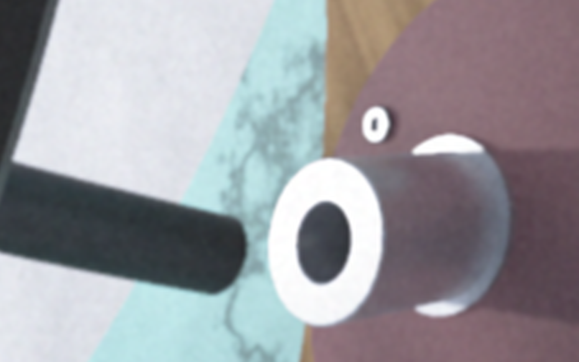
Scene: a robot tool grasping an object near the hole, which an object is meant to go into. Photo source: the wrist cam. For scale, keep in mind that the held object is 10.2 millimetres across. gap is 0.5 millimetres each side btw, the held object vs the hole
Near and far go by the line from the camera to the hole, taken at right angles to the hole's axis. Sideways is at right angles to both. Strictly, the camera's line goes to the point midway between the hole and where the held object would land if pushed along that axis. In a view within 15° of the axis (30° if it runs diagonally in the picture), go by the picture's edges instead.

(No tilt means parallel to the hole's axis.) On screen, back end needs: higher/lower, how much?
Lower, 11°
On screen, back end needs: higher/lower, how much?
Lower, 11°
